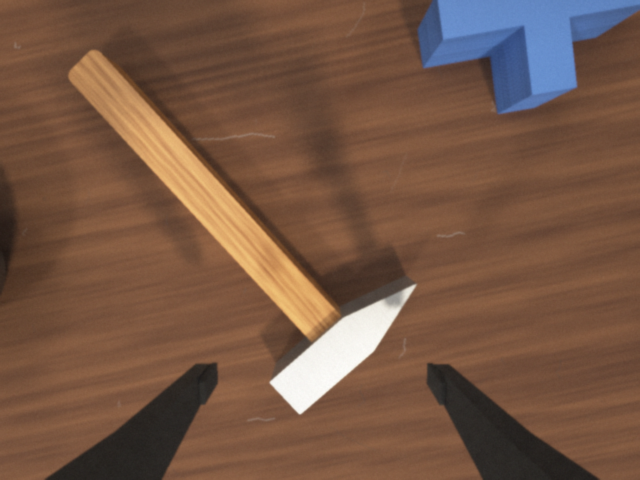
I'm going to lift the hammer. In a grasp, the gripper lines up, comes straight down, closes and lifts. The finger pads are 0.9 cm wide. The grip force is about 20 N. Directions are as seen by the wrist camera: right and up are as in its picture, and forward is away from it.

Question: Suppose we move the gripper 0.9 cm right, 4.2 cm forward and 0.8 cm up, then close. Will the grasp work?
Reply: Yes.
